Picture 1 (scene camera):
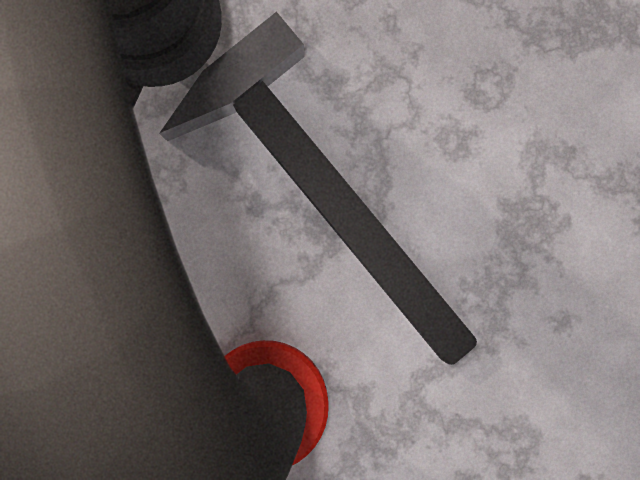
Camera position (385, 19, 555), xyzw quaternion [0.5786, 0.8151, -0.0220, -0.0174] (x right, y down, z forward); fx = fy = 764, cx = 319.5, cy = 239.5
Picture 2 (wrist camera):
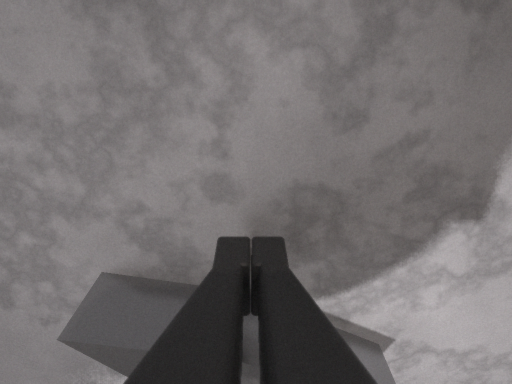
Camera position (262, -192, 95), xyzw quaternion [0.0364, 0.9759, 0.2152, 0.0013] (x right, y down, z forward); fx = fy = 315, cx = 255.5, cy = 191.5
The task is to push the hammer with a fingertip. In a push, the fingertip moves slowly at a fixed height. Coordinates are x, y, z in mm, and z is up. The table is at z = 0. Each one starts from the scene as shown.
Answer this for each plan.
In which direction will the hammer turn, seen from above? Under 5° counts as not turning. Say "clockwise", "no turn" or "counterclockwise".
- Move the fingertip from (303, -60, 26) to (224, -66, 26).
counterclockwise
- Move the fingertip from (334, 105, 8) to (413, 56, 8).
clockwise
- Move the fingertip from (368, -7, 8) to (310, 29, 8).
counterclockwise
